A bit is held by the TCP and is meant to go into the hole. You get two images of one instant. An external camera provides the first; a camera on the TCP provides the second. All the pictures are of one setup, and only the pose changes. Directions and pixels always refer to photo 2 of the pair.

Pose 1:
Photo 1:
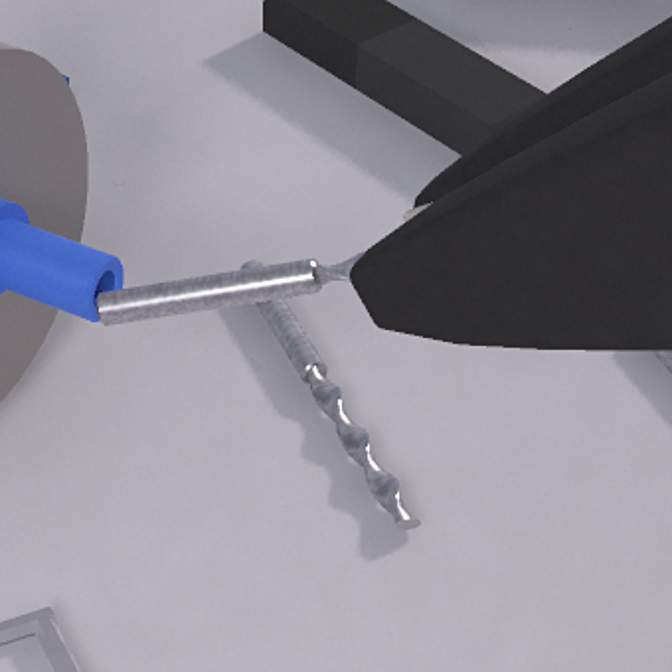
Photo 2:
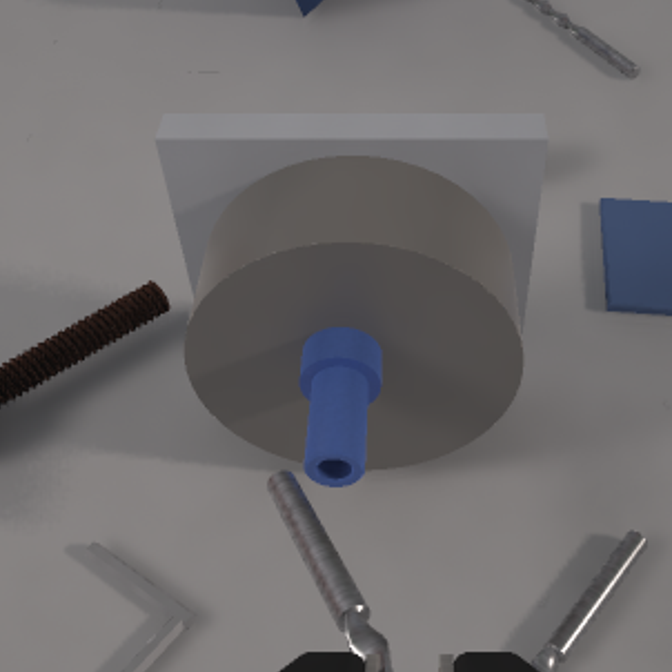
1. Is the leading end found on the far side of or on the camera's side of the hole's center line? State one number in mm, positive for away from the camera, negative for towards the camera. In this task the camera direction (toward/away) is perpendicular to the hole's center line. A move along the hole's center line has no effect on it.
-2.1
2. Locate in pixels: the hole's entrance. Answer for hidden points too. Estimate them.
(334, 471)

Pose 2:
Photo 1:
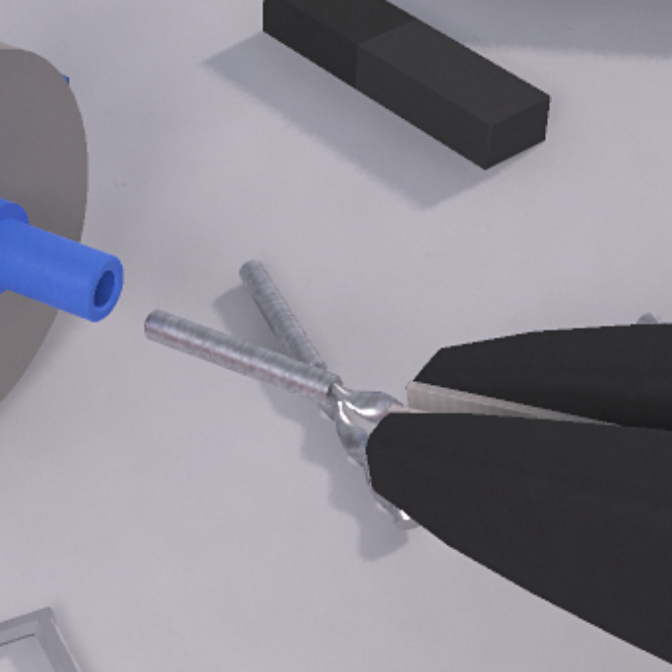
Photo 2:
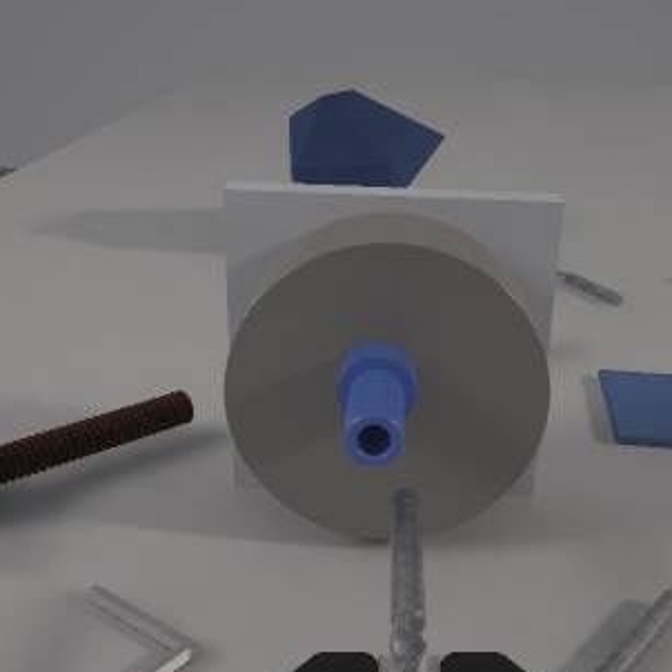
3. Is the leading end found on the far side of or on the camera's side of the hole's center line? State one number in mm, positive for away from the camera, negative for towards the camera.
7.6
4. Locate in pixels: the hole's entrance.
(373, 441)

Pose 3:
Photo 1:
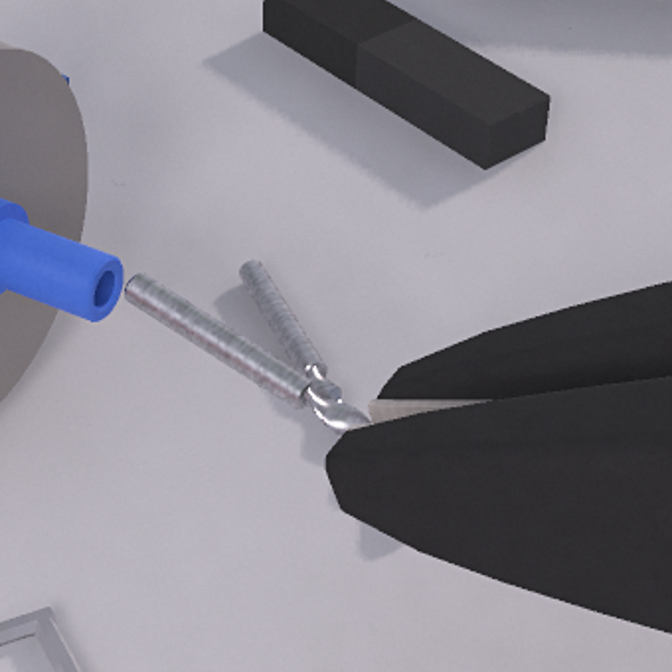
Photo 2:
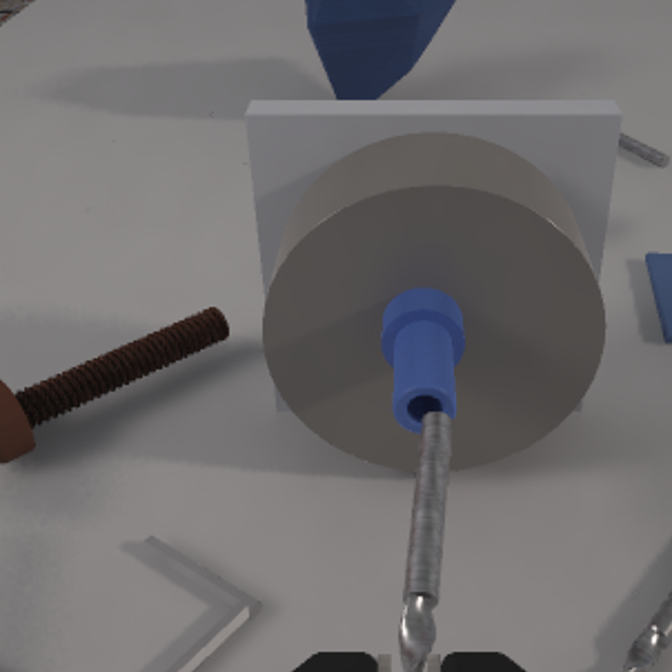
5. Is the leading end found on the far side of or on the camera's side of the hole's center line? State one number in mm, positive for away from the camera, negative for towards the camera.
-0.8
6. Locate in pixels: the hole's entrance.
(424, 411)

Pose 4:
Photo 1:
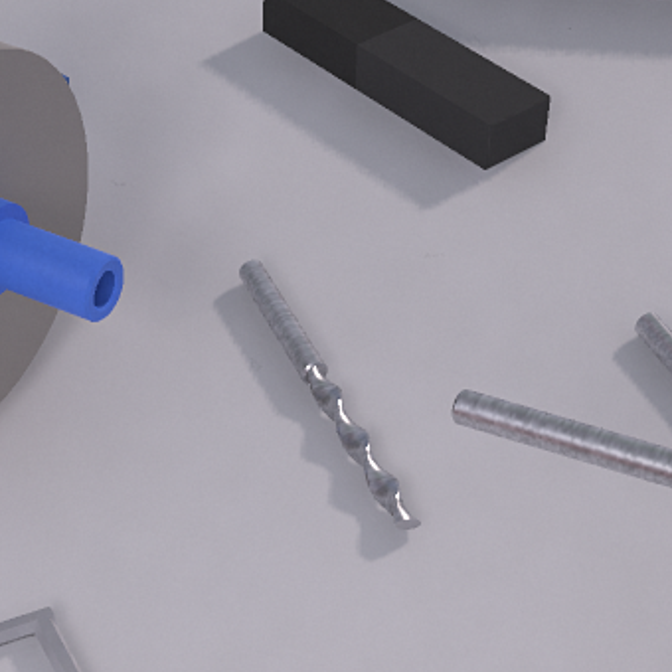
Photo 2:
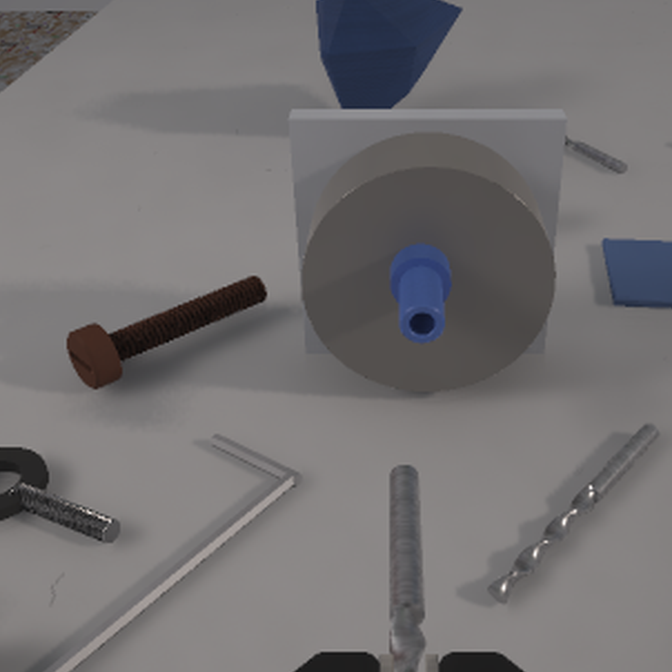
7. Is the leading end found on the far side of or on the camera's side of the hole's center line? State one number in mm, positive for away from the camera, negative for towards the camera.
-5.7
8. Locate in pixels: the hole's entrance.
(422, 325)

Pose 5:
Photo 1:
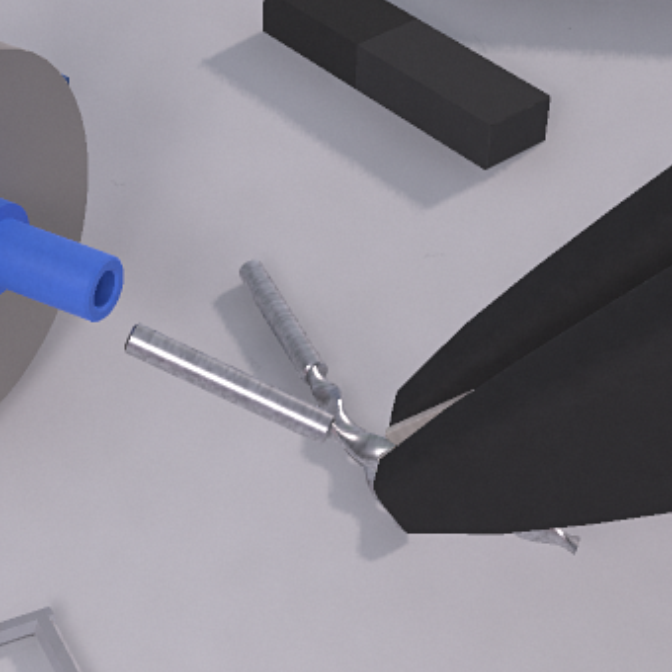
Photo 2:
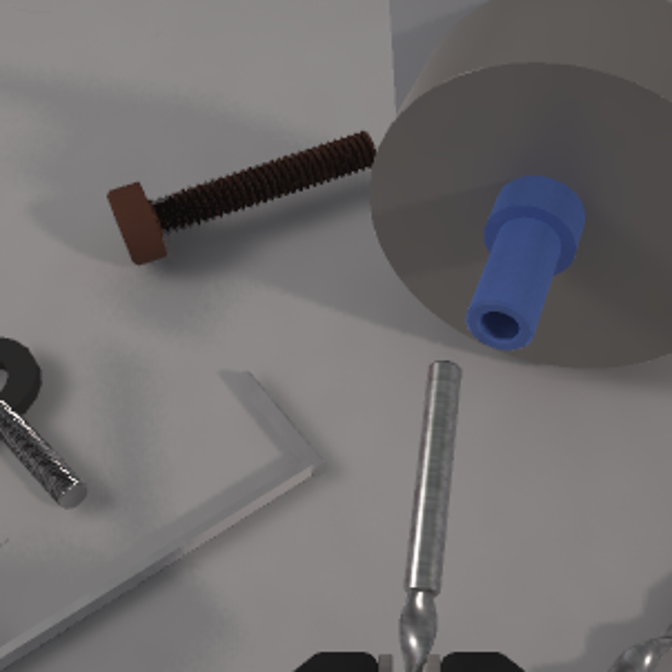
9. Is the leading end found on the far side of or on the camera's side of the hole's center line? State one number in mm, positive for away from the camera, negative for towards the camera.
2.5
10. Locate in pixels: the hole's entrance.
(498, 327)
